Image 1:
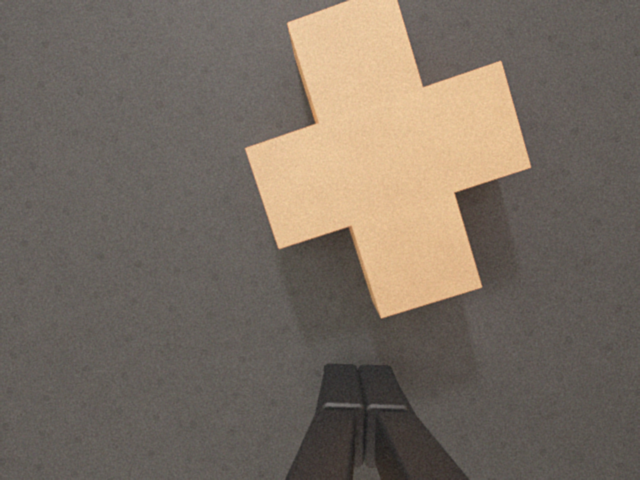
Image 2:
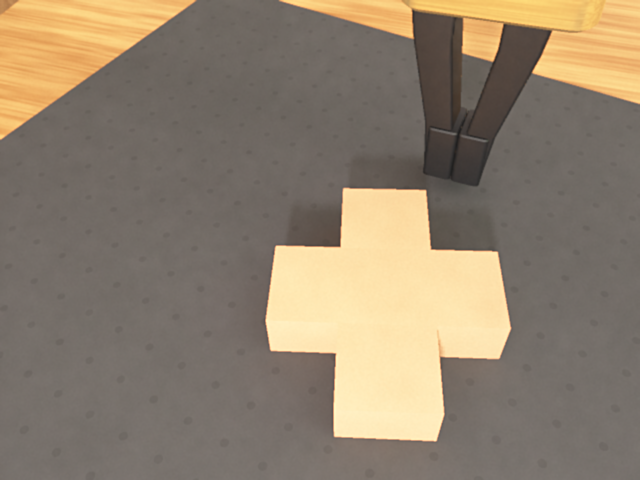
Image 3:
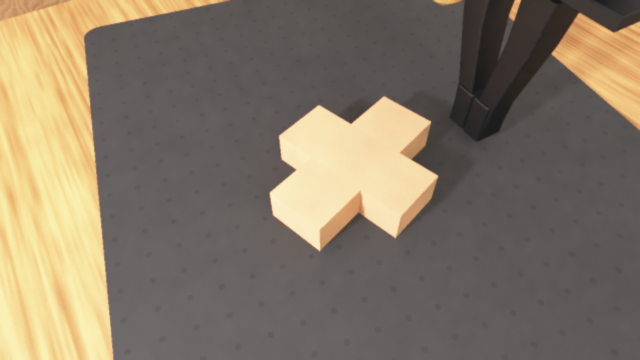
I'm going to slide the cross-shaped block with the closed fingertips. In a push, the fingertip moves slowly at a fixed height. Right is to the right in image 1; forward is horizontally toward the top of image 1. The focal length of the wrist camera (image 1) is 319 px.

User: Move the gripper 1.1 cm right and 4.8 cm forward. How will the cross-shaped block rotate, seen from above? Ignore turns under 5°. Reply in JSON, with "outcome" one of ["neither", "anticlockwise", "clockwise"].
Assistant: {"outcome": "anticlockwise"}

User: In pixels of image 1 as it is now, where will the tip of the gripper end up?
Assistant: (392, 240)

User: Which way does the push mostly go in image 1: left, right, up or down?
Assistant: up

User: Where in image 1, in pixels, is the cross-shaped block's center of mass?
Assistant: (381, 163)

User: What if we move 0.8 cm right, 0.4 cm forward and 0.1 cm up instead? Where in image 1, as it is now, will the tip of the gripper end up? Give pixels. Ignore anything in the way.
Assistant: (381, 378)

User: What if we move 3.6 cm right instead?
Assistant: (471, 390)
